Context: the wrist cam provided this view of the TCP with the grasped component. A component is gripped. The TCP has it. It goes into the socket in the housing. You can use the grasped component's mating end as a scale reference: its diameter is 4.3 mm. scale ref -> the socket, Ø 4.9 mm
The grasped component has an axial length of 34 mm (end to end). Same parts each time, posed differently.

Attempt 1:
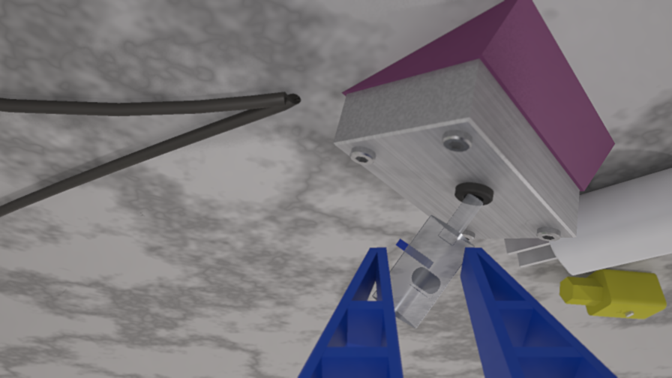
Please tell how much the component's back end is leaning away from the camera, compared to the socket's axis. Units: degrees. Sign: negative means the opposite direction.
13

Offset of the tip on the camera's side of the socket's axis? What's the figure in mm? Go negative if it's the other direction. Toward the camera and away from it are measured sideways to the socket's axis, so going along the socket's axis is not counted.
2.8
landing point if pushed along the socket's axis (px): [476, 194]

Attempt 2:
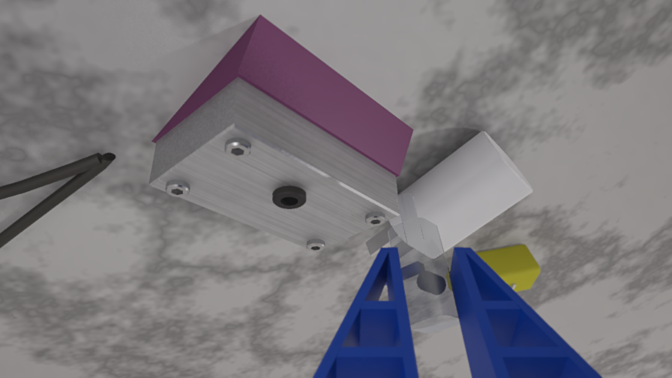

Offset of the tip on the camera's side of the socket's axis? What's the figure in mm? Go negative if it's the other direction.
6.6
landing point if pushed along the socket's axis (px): [402, 182]

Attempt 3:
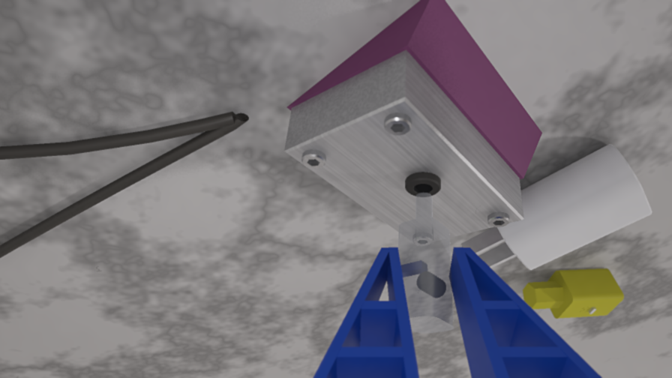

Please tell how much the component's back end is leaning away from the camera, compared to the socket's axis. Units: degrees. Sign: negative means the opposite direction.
0

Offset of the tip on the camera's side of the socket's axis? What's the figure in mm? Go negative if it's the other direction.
0.0
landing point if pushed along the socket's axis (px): [423, 188]

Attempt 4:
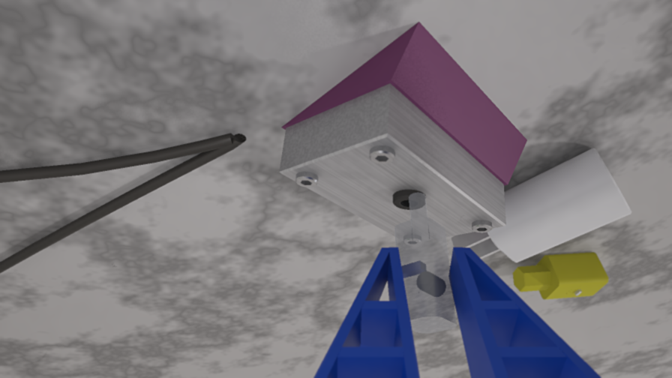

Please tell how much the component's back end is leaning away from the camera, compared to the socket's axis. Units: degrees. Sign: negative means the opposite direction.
-5

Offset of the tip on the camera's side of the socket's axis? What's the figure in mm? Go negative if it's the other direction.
11.0
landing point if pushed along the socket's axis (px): [417, 186]

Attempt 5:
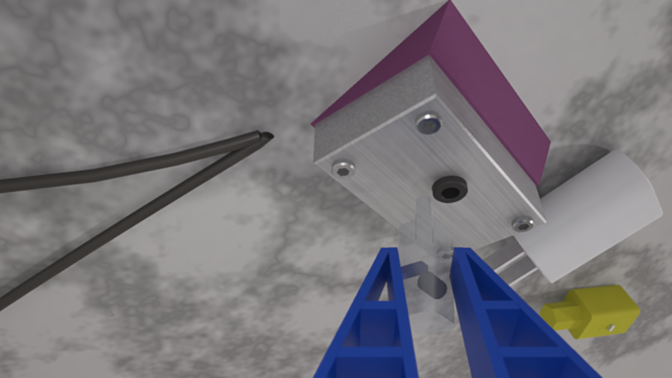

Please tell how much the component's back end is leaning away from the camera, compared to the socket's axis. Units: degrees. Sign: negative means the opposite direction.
2

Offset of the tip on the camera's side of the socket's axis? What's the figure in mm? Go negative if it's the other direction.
1.9
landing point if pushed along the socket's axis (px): [422, 193]

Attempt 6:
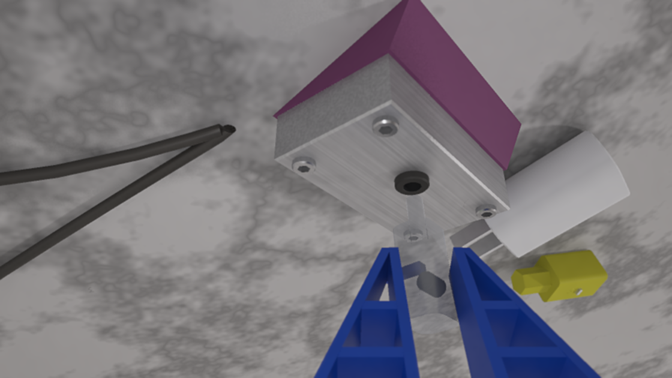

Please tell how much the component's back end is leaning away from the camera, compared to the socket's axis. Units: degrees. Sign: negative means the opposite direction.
-3

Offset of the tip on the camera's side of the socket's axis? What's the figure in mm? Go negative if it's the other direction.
1.1
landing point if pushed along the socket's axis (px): [412, 185]
